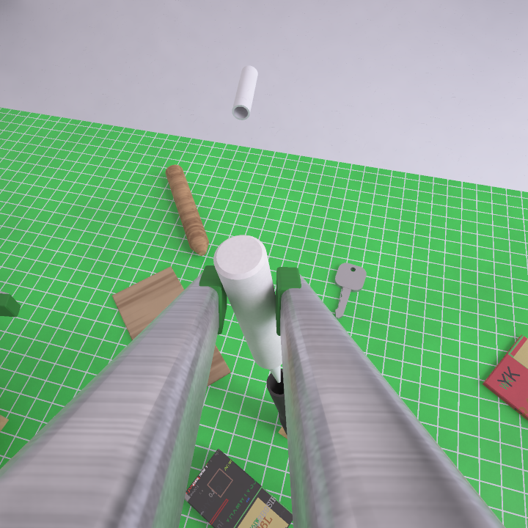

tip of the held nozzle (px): (279, 381)
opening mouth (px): (280, 382)
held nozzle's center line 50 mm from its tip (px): (266, 340)
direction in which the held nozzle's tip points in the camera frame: [0.13, 0.54, 0.83]
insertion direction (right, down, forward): [0.19, 0.61, 0.77]
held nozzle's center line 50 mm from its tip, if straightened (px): (258, 330)
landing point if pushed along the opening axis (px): (282, 389)
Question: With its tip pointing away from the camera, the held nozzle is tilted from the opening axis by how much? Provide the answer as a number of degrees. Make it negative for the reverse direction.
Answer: 6
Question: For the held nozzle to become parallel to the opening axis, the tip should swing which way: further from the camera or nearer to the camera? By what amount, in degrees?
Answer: nearer, 6°
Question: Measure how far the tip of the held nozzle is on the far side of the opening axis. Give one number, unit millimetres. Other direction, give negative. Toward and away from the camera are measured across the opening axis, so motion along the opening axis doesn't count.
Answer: -3.8
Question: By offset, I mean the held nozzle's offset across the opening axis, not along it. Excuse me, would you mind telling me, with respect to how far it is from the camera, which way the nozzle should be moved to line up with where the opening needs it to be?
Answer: Farther from the camera
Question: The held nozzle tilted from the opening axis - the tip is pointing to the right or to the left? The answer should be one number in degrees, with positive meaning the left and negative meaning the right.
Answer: 1
